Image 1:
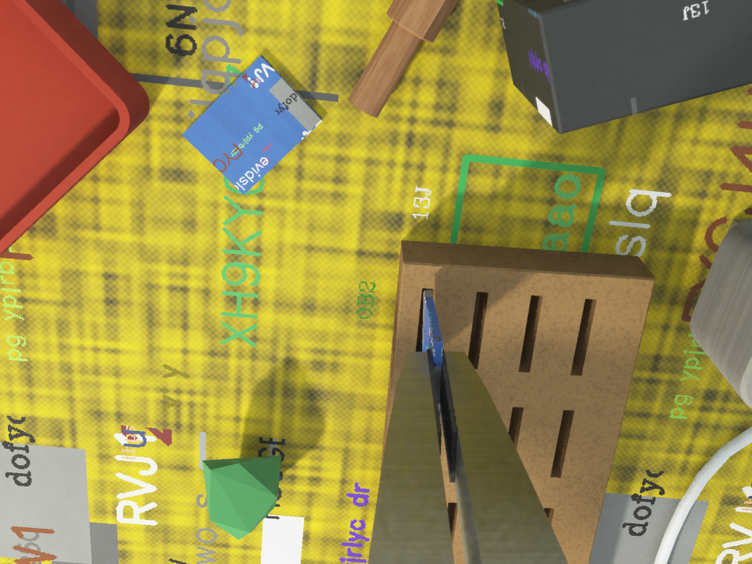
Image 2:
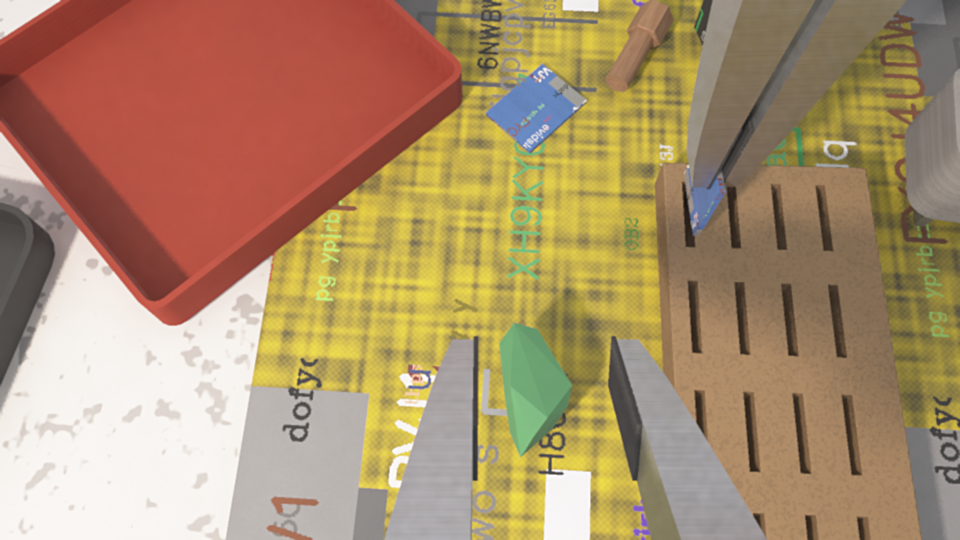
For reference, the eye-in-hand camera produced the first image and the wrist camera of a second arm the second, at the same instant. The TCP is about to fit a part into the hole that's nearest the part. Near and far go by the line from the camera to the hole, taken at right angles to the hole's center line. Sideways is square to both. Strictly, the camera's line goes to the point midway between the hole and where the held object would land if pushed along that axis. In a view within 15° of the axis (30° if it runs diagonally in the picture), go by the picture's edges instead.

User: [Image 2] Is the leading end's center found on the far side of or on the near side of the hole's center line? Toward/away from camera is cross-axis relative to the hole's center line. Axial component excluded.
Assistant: far side

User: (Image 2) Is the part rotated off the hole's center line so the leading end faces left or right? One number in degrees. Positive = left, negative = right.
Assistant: +1

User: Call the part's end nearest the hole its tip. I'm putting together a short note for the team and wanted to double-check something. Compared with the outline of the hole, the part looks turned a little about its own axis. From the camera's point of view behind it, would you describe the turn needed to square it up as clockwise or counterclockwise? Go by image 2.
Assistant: Clockwise

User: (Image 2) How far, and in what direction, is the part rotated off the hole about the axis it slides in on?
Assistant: 4 degrees counterclockwise

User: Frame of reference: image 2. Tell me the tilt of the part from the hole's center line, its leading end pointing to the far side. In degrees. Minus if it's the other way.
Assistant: -2
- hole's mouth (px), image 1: [423, 328]
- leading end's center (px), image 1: [426, 328]
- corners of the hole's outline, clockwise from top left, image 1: [422, 288], [434, 288], [425, 366], [414, 365]
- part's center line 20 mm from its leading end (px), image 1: [432, 361]
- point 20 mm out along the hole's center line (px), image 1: [428, 362]
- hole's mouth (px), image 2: [688, 213]
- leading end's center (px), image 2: [691, 204]
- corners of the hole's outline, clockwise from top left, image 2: [681, 181], [691, 181], [695, 247], [685, 247]
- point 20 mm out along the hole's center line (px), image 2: [701, 187]
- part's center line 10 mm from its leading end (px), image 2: [698, 190]
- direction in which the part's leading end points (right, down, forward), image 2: [-0.02, 0.39, 0.92]
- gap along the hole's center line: 3.9 mm
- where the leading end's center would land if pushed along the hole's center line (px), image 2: [689, 208]
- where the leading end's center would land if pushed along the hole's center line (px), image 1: [425, 322]
